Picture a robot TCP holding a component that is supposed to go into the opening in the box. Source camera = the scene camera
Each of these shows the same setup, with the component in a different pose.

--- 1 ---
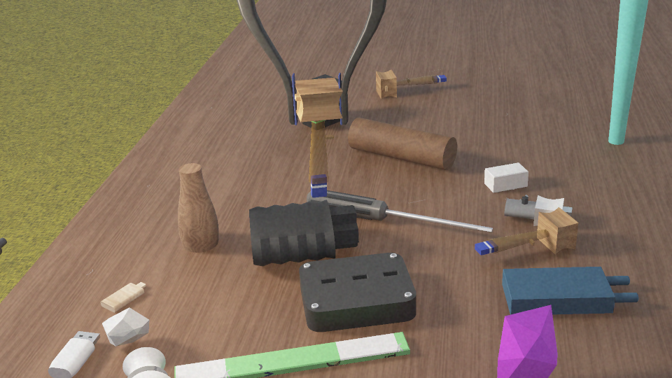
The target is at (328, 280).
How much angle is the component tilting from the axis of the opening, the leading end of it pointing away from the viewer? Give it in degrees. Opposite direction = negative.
0

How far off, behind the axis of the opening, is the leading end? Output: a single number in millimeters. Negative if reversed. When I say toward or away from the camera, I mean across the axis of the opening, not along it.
-2.2

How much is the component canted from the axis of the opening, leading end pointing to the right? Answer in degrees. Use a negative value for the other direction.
-2

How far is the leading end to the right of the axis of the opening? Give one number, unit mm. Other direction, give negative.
-2.9

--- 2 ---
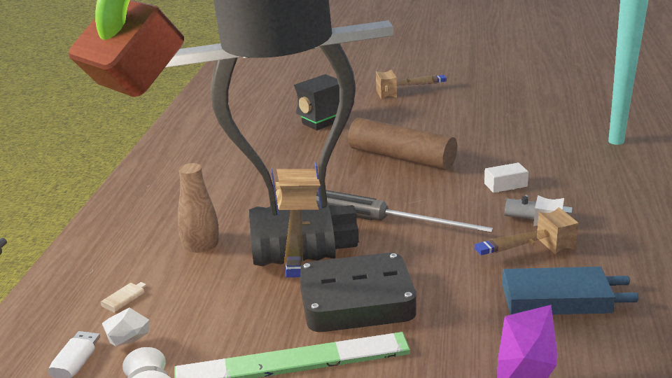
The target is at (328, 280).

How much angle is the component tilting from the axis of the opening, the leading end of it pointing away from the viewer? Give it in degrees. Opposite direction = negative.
0

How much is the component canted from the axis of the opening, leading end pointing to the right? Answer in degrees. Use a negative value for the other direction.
-7

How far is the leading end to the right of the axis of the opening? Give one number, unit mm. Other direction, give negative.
-22.2

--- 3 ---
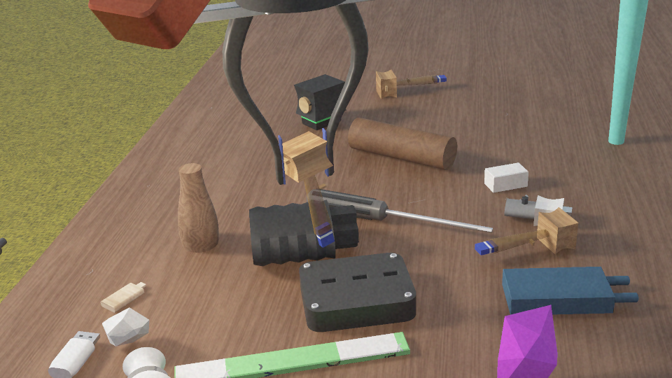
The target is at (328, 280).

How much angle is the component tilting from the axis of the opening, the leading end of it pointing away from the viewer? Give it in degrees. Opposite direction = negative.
1

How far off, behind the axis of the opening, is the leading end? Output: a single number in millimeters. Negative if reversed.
-2.3

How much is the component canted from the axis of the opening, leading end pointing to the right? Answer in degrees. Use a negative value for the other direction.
10

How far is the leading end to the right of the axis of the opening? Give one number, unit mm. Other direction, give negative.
0.3

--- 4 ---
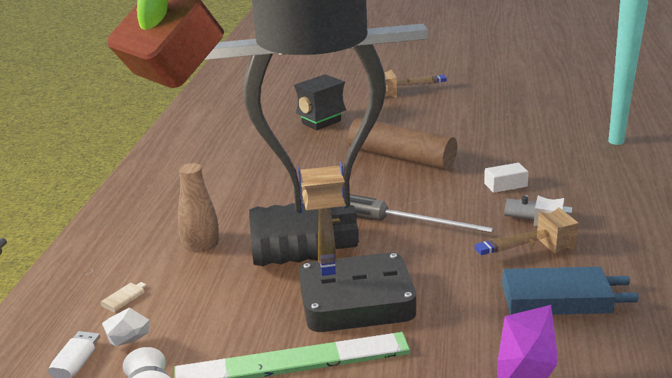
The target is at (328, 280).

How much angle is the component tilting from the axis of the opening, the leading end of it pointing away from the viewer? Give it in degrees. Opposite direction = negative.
0

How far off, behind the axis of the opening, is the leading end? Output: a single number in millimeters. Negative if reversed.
0.0

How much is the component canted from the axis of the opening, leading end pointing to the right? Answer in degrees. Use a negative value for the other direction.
0

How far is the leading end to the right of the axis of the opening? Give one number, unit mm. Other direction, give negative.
0.0

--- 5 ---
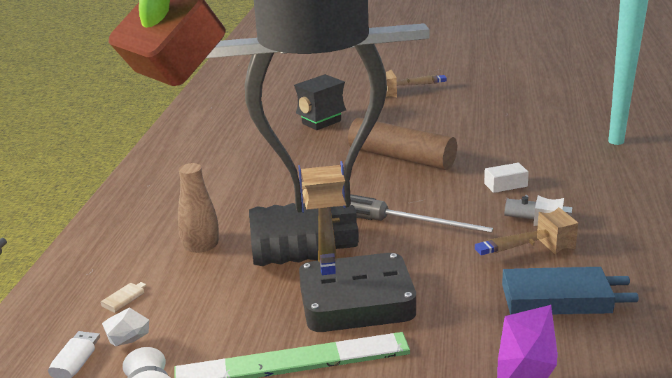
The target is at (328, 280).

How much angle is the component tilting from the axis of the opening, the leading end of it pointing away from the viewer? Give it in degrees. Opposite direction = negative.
0

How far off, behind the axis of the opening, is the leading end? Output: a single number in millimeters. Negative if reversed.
0.0

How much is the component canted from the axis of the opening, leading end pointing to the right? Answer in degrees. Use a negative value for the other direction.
0

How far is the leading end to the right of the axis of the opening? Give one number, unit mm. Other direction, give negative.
0.0

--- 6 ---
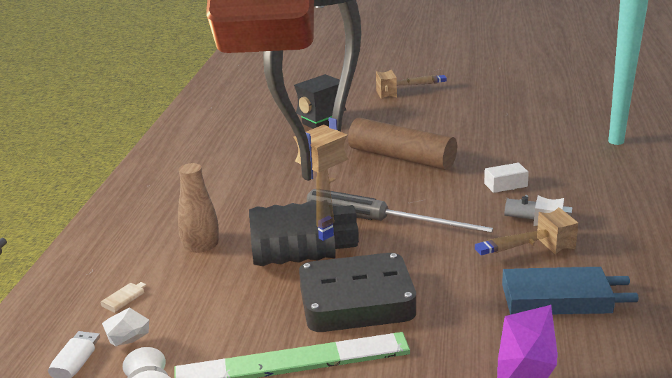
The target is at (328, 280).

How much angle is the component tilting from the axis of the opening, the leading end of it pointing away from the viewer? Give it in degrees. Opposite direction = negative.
0

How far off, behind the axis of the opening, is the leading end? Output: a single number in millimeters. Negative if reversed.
6.6

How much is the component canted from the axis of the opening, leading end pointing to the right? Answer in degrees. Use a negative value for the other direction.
0

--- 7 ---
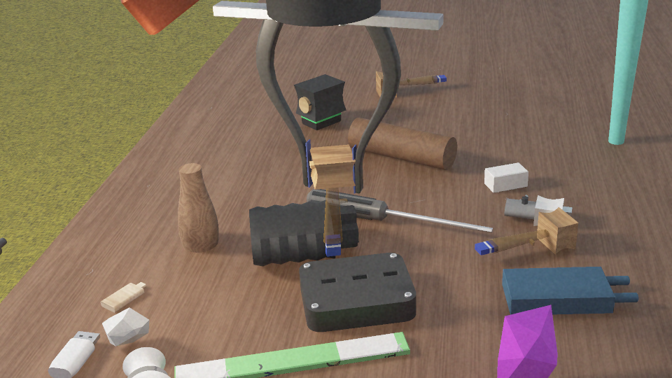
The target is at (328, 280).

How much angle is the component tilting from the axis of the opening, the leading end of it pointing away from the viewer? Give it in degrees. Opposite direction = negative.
2

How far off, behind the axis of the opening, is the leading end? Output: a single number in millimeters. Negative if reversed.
-2.0

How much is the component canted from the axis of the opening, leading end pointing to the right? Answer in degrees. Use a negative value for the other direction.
-2

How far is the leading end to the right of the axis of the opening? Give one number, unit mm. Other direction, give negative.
3.6

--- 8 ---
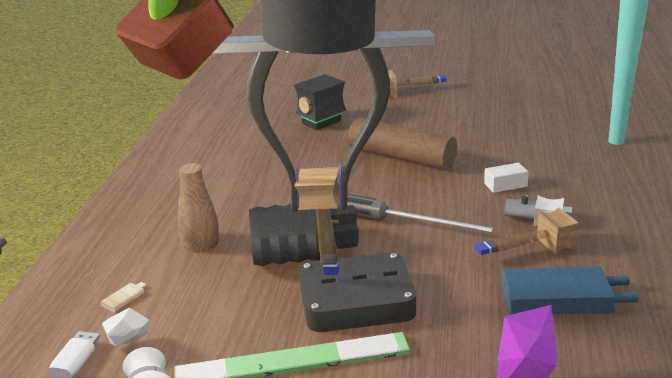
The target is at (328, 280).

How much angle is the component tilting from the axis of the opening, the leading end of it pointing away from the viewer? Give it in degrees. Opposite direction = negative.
0

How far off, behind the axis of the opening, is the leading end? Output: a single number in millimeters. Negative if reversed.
0.3

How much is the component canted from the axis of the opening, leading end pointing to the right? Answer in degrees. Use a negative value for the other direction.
5

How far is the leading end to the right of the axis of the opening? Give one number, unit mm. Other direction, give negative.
2.2
